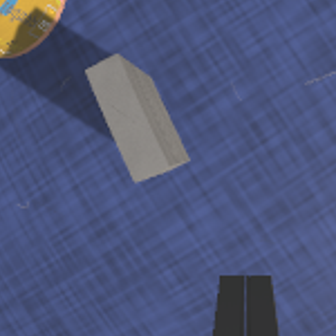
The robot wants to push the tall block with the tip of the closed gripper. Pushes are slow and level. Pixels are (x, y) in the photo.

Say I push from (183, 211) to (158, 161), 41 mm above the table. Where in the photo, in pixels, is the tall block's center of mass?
(143, 121)

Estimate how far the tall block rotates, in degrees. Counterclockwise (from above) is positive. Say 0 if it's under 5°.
0
